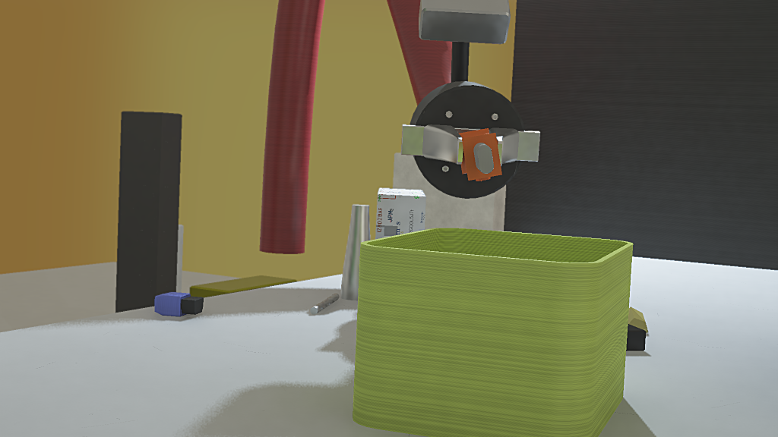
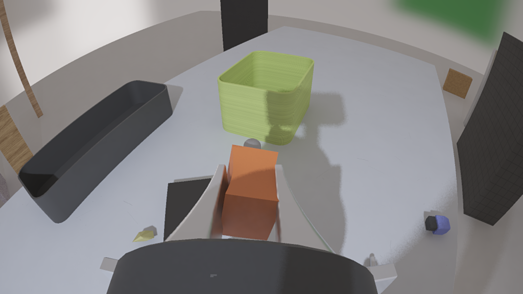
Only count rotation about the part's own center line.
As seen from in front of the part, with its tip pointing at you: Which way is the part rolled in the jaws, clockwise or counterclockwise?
counterclockwise

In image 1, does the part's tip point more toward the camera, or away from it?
toward

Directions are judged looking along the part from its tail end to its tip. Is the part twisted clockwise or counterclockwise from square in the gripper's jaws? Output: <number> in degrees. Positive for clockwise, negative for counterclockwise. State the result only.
12.7

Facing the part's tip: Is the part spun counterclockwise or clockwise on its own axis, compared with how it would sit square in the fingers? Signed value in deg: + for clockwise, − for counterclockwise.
-12.7

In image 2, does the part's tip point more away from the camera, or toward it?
away
